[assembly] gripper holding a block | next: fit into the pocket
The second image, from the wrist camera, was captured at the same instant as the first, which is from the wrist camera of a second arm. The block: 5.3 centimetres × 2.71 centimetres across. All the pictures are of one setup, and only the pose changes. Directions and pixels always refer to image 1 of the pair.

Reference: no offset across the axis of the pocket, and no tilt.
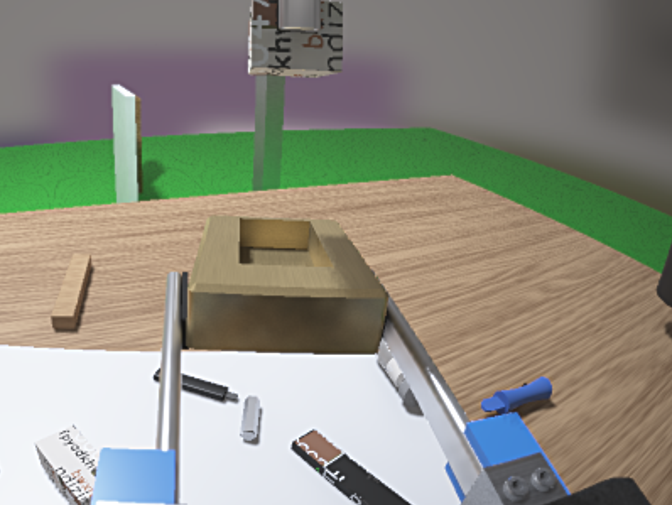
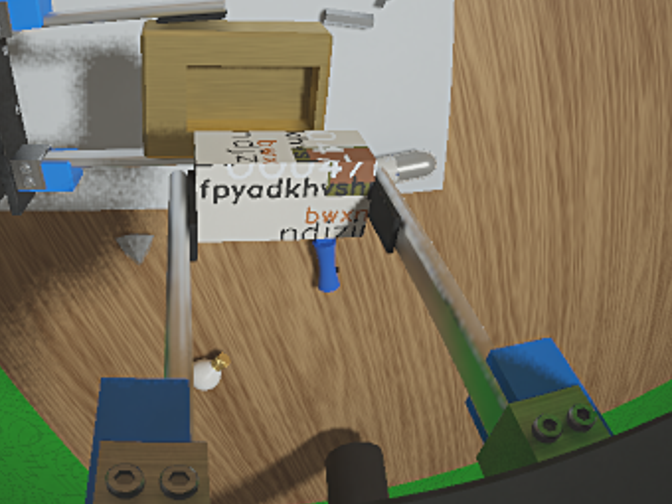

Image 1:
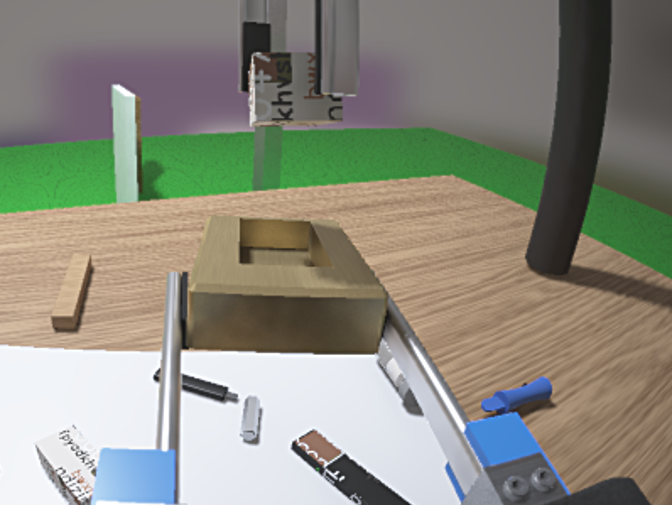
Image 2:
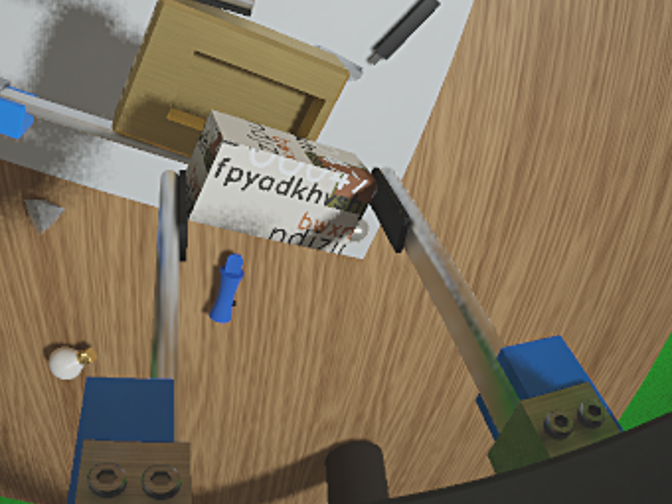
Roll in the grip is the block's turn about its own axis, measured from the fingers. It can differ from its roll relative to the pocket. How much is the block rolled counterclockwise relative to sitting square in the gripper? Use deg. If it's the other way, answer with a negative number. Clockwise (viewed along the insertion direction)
-20
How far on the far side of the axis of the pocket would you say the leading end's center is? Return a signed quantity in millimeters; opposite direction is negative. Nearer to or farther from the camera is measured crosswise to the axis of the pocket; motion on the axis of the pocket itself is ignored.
+4.2
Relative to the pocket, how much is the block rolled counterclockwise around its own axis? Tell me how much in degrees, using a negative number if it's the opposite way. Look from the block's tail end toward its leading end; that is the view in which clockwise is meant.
+1
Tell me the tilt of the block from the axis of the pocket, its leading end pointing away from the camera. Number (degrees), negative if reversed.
-5

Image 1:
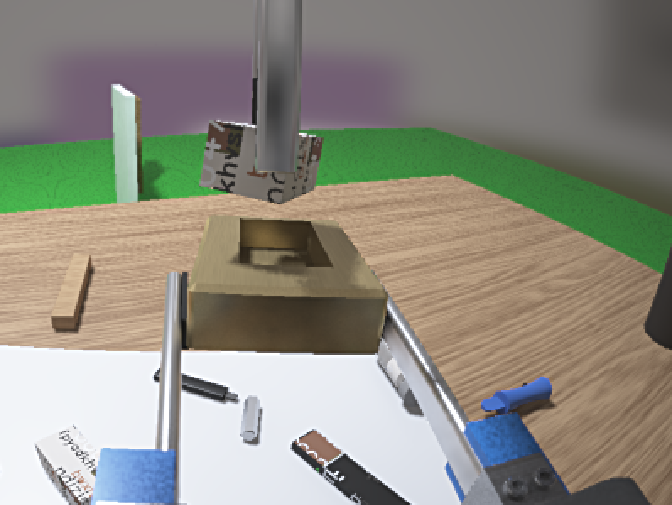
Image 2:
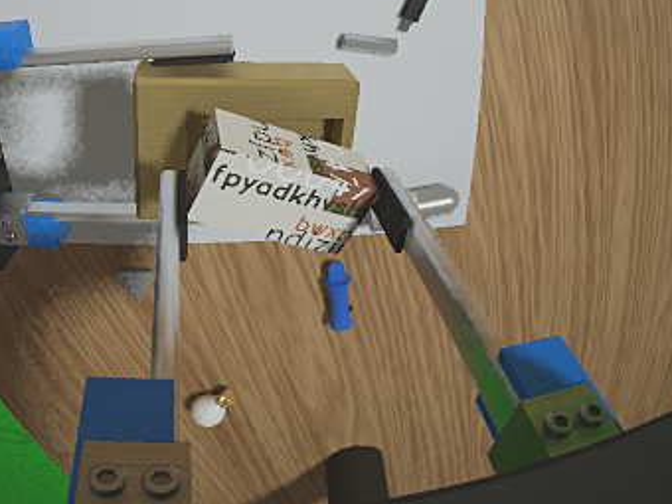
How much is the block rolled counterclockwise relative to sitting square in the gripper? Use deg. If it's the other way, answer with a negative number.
-20
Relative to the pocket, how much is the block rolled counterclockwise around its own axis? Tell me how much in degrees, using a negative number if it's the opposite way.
-20
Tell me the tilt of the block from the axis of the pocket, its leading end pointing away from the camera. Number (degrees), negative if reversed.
-3

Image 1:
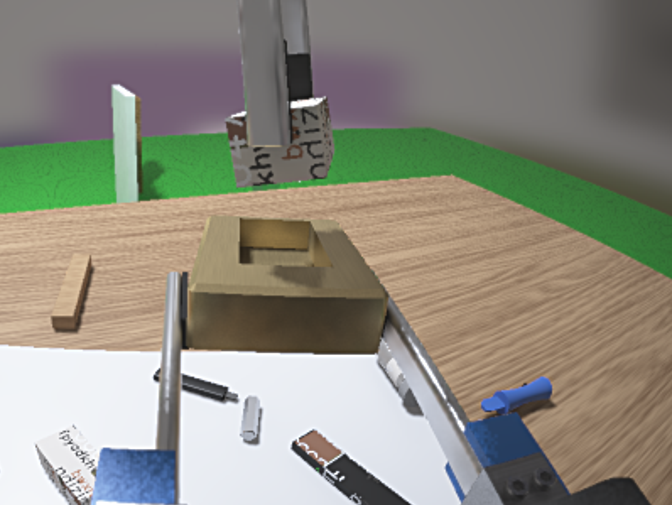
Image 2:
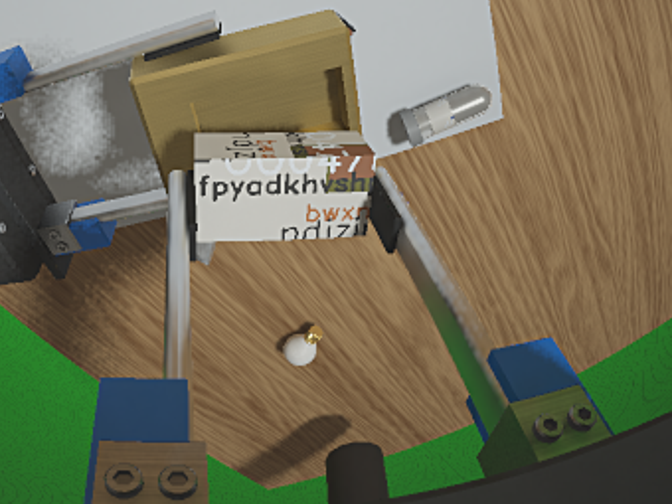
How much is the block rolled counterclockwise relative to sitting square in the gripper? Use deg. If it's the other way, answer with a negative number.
+1
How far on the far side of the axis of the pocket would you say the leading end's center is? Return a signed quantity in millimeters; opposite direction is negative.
-4.3
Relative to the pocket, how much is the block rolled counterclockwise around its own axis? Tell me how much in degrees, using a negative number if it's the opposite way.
-14
